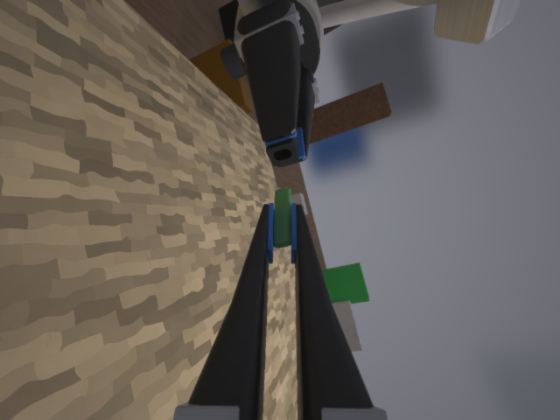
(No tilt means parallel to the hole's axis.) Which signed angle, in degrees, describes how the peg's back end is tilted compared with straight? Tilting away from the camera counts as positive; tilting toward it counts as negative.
+9°
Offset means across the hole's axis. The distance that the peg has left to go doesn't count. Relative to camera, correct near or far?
Near
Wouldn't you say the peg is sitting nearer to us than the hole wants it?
No
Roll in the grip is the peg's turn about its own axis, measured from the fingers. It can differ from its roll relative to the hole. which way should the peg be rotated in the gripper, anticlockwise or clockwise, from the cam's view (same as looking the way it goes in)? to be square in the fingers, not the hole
clockwise
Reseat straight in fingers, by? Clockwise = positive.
+27°
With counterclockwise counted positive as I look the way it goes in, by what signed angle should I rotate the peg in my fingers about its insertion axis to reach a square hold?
-27°
